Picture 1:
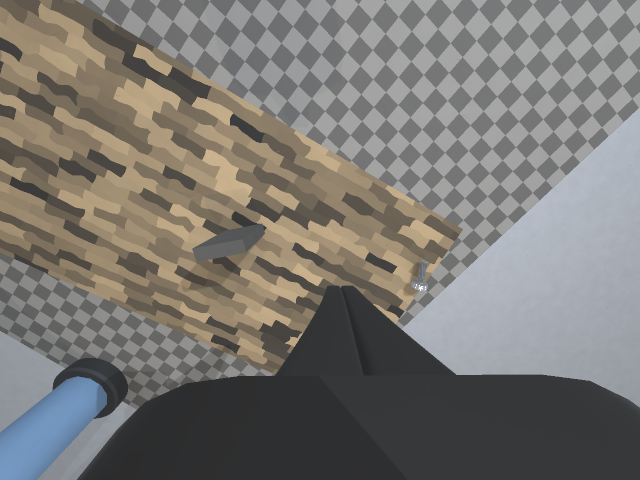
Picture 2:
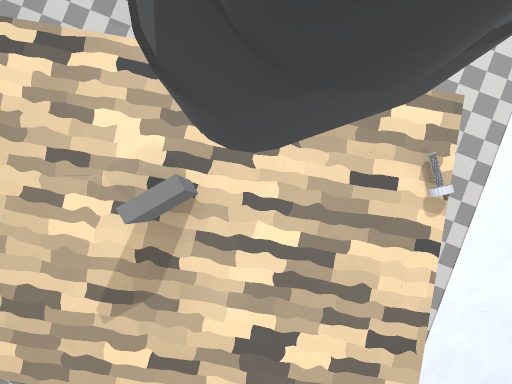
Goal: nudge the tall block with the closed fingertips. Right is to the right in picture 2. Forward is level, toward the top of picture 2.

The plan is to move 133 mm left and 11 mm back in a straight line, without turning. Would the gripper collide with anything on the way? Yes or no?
No
